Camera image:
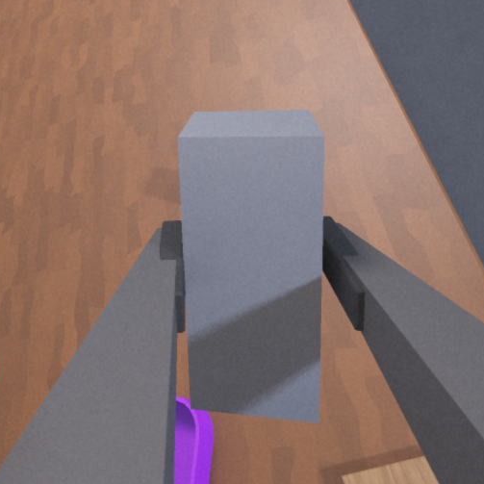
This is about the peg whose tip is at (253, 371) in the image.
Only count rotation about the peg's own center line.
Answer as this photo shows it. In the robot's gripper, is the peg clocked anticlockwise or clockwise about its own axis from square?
Clockwise
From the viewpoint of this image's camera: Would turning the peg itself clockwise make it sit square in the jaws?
No
